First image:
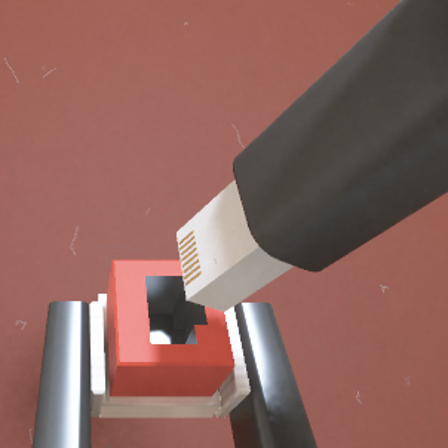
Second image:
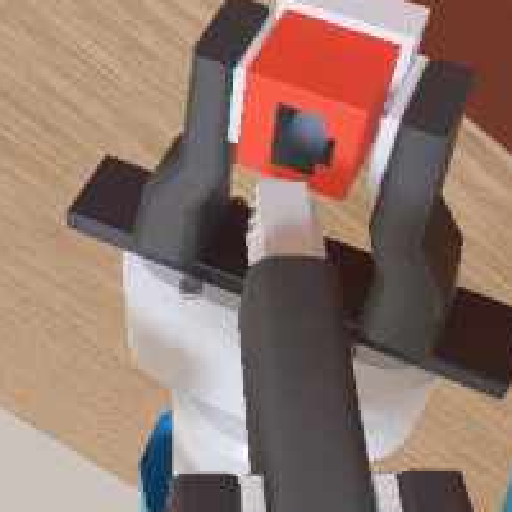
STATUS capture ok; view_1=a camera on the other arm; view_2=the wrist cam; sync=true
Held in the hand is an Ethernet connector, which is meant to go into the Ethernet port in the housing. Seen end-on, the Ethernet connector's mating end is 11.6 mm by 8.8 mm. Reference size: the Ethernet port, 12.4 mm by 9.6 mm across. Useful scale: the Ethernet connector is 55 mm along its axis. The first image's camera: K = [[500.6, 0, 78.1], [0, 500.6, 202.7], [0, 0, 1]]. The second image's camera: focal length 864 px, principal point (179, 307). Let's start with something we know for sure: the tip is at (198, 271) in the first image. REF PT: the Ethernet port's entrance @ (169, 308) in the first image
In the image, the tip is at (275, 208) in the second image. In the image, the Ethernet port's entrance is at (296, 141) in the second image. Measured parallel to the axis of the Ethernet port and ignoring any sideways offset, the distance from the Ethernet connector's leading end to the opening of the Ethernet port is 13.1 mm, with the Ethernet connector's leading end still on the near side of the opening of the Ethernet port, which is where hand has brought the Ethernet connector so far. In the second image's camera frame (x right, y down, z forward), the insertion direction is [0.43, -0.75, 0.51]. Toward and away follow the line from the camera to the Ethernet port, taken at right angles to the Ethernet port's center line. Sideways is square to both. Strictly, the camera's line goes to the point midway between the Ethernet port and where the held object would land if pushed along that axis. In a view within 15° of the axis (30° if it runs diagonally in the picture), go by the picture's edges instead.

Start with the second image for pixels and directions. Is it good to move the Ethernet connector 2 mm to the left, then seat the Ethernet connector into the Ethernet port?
Not yet. Tilt the Ethernet connector's tail end 25° to the left and 9° further from the camera, pivoting on its tip. Then make that move, and guide it straight in.
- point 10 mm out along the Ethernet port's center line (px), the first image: (180, 278)
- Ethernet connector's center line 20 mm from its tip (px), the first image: (304, 189)
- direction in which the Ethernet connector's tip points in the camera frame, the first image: [-0.47, 0.58, 0.67]
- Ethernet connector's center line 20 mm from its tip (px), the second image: (288, 324)
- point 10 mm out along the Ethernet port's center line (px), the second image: (270, 186)
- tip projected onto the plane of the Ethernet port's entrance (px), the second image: (307, 148)
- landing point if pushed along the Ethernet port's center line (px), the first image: (181, 311)
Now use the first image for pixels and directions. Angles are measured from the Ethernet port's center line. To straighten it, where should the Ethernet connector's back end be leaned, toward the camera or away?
It should be leaned toward the camera.
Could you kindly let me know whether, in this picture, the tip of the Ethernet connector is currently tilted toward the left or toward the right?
The tip is tilted toward the left.
